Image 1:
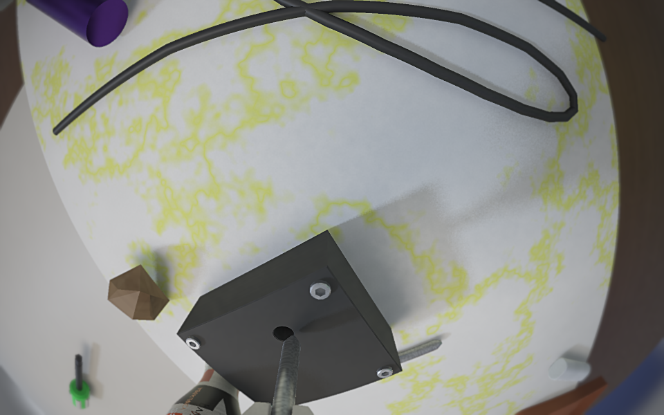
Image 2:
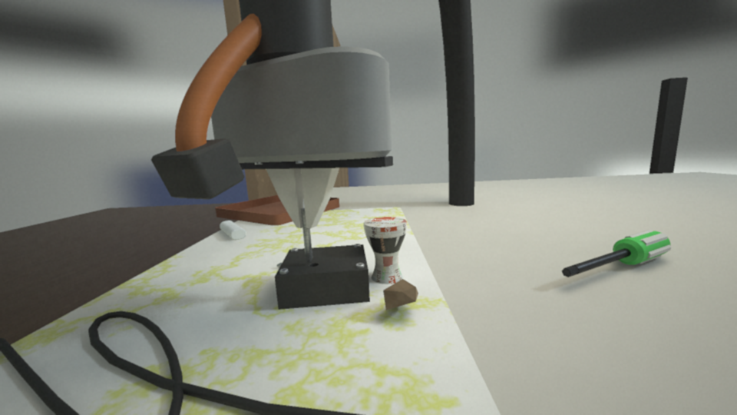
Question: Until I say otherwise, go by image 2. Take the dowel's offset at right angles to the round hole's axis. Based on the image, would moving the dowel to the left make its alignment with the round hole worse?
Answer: Yes
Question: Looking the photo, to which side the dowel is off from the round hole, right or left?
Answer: Left
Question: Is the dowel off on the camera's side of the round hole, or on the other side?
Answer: the other side
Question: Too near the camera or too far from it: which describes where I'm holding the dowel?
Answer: Too far from it.
